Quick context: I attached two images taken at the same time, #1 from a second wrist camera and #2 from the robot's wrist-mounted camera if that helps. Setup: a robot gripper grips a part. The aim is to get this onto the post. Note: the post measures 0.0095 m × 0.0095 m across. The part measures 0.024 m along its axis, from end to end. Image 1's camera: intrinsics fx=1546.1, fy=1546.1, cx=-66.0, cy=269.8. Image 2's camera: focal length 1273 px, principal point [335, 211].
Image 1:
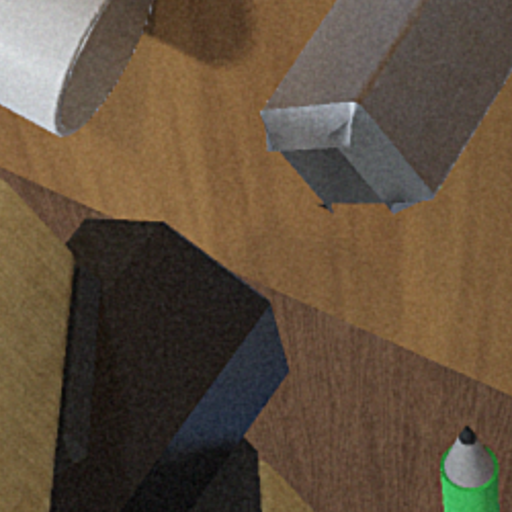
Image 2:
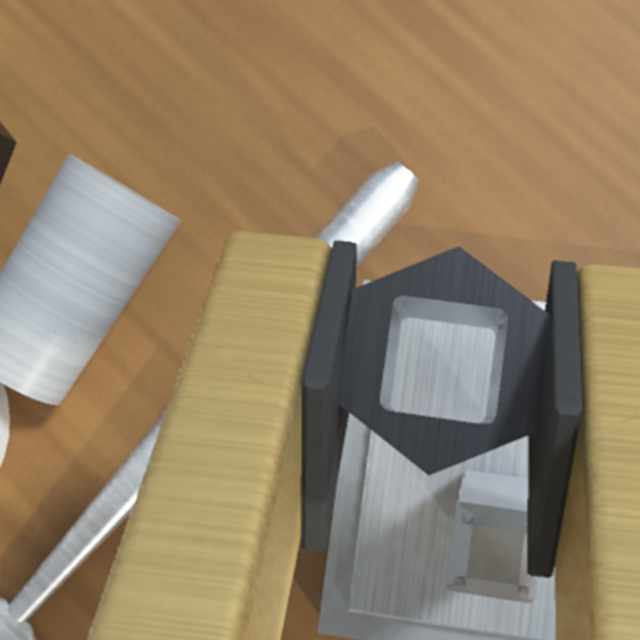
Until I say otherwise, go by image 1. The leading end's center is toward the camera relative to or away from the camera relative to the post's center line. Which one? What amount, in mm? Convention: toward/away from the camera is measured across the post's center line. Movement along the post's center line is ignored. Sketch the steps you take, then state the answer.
Leading end at [188, 291], post at [330, 176]
Gap along the axis ≈ 4.4 mm
Pushed straight on, it lands at [217, 247]
Its miss has a component of 119.3 px away from the camera
Scale that way ≈ 6.07 px/mm
Offset = 119.3 / 6.07 = 19.7 mm
So: Away, 19.7 mm
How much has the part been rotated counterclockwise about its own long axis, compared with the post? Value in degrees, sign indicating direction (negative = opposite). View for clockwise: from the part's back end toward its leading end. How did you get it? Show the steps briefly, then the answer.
Across its leading end, its midline runs from [124, 216] to [250, 361]
Matched to the post, that would run from [123, 216] to [250, 361]
So it's rolled about 0°
So: 0
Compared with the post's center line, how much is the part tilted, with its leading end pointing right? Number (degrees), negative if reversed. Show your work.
Leading end at [188, 291]
10 mm back along its center line: [115, 389]
If it were straight, that would be at [121, 392]
The difference has a component of 6.7 px left
At about 13.22 px/mm, that's 6.7 / 13.22 = 0.5 mm
Its back end leans asin(0.5 / 10) = 3° that way, so its leading end points right
So: 3
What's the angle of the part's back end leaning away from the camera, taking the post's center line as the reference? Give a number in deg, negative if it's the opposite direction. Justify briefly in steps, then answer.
If it were straight, the part would be seen about 68° from end-on
It's seen about 69° from end-on
Its back end leans 69 - 68 = 1° away from the camera, so its leading end points toward the camera
So: 1
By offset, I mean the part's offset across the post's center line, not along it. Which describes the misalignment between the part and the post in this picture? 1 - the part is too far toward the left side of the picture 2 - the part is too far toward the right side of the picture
1
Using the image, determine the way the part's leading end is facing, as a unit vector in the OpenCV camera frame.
[0.61, -0.75, 0.28]
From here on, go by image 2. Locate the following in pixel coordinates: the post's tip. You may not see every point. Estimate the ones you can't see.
[495, 554]
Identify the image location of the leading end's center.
[443, 369]
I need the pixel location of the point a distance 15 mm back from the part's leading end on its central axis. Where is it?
[443, 363]
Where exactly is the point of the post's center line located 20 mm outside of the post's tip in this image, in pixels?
[496, 586]
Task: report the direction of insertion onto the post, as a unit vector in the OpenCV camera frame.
[0.12, 0.12, 0.98]
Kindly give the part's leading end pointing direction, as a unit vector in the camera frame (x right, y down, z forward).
[0.08, 0.16, 0.98]
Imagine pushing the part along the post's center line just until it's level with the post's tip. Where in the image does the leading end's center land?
[444, 369]
